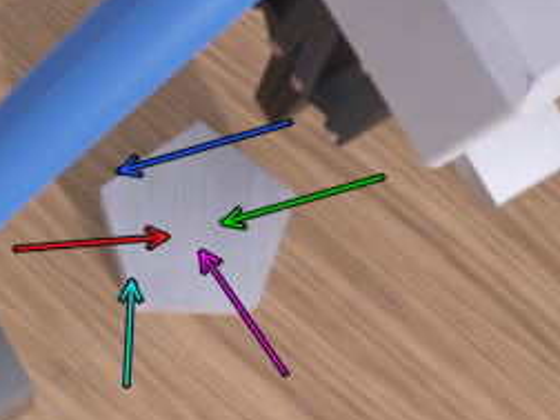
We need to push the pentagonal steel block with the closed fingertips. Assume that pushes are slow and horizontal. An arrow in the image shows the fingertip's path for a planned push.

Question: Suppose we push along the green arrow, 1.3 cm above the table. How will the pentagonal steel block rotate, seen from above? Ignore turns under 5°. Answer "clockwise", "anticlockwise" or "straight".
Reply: straight
